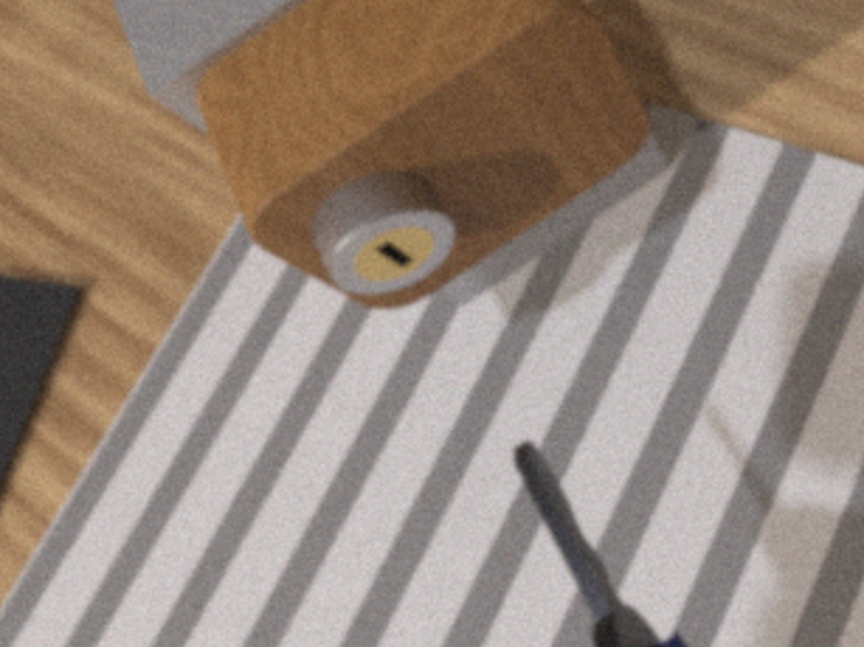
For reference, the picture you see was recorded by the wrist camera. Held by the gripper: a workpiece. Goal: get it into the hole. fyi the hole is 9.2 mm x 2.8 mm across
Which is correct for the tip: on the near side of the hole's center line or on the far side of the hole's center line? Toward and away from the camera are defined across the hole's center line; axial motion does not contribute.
Near side

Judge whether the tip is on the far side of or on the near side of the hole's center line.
Near side

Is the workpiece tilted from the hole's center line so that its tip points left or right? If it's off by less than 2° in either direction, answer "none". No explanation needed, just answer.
none

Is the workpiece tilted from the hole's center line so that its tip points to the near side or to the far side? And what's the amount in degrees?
2° to the near side

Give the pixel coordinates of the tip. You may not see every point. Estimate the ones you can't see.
(523, 445)

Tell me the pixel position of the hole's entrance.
(395, 254)

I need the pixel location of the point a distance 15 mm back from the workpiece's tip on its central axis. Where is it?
(576, 544)

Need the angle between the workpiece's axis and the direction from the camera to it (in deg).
72

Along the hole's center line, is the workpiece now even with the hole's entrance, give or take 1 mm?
No

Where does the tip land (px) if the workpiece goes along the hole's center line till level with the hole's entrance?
(382, 172)
